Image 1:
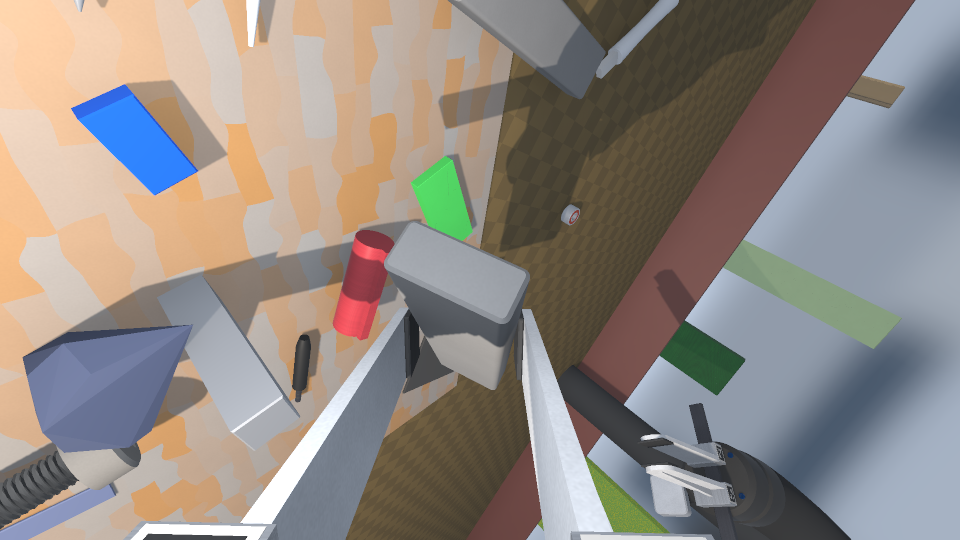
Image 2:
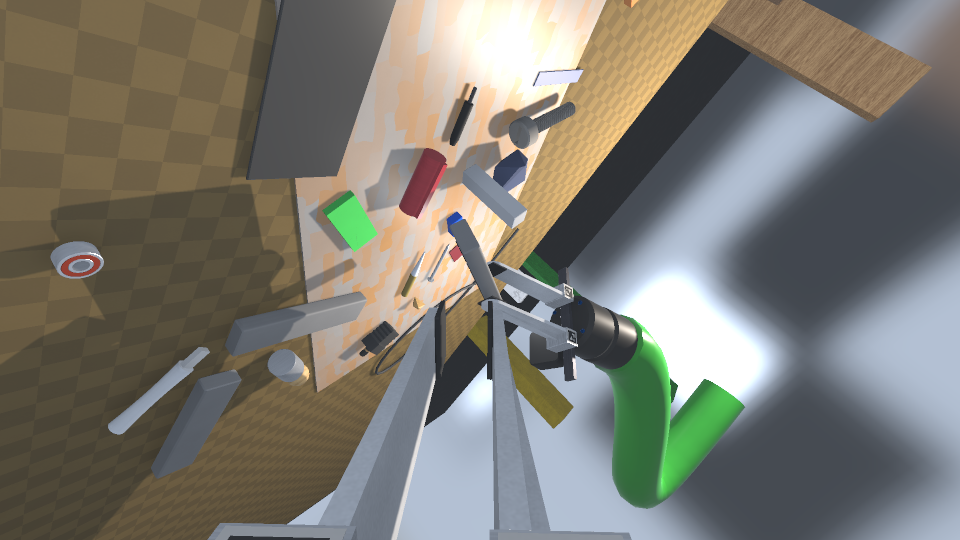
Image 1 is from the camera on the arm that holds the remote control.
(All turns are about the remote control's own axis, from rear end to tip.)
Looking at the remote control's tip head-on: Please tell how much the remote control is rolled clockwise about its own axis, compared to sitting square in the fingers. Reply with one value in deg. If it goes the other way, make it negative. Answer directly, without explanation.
-25.5
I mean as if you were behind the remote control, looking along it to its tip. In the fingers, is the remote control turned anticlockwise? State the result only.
No
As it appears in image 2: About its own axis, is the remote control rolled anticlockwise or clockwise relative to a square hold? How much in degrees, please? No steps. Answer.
25.5° anticlockwise
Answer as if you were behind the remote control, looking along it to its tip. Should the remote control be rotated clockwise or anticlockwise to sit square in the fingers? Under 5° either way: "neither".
Anticlockwise
